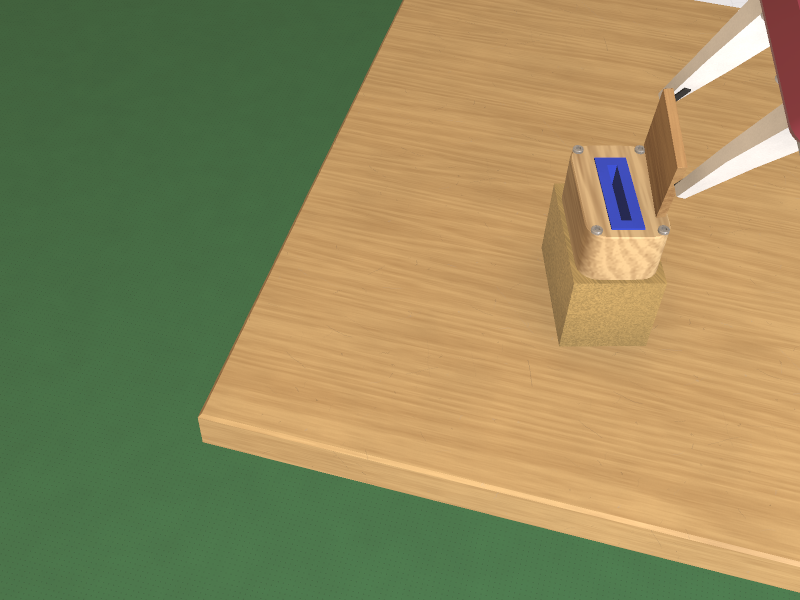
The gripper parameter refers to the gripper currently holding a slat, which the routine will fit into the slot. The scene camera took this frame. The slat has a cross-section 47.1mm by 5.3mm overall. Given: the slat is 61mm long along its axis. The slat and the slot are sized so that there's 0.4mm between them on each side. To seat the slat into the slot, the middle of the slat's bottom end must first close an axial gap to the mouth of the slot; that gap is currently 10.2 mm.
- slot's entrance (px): (619, 191)
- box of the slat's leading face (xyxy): [643, 144, 665, 218]
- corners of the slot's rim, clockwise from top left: (607, 164), (617, 164), (631, 220), (621, 220)
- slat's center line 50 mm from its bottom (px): (671, 137)
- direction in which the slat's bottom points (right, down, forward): [0.06, 0.35, 0.94]
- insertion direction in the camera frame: [-0.03, 0.66, 0.75]
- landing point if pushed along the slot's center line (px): (650, 193)
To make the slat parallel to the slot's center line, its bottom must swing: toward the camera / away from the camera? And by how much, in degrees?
toward, 22°
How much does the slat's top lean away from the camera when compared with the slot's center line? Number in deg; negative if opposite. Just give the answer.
-22
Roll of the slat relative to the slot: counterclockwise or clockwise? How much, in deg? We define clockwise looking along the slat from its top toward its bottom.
counterclockwise, 1°
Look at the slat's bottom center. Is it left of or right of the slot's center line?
right
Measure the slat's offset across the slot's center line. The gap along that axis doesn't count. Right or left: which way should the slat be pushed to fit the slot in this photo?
It should be pushed to the left.
